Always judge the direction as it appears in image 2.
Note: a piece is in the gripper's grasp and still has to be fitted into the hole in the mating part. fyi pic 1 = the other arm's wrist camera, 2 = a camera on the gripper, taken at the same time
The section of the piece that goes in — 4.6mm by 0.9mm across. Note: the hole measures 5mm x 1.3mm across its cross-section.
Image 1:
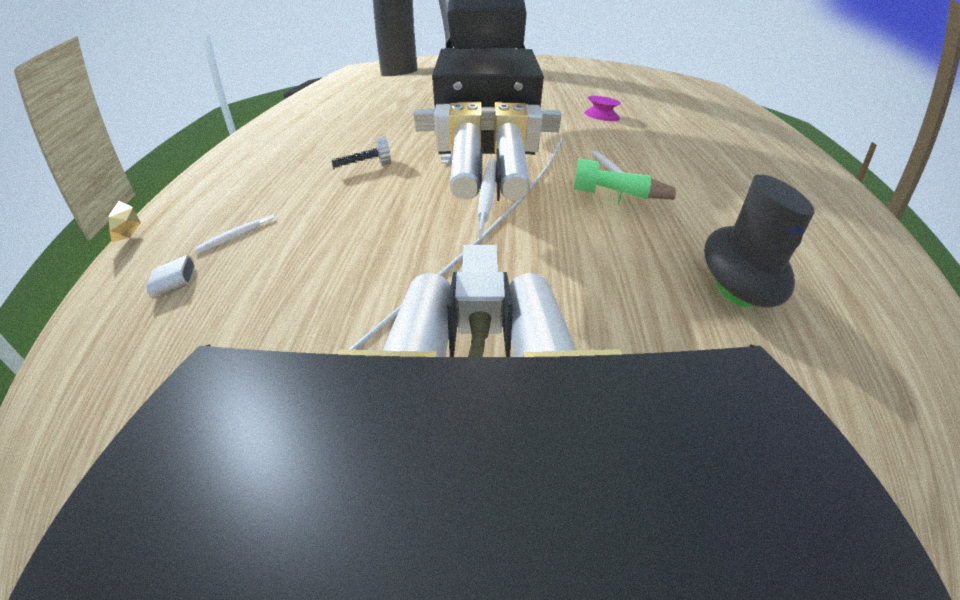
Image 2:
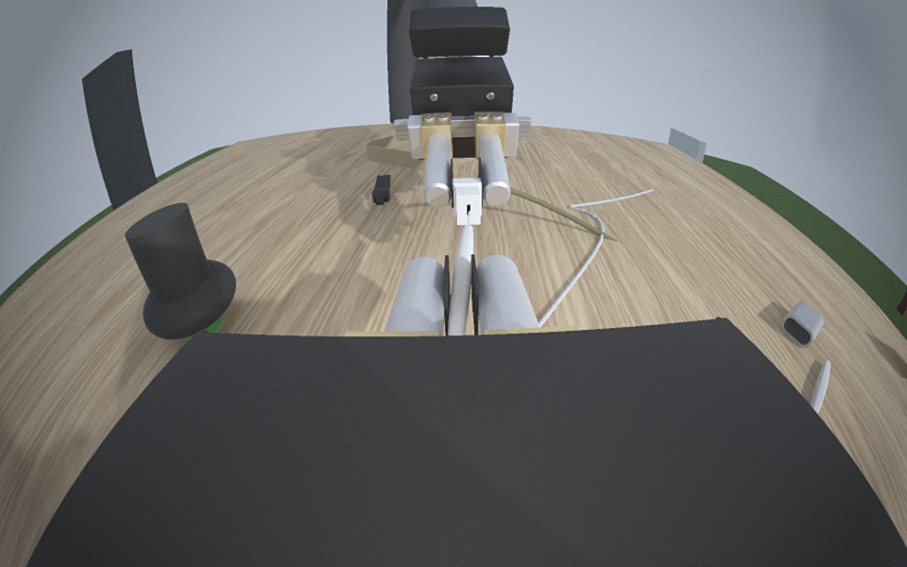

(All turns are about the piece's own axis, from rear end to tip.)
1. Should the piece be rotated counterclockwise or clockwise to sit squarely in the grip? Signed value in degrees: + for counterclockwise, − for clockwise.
2
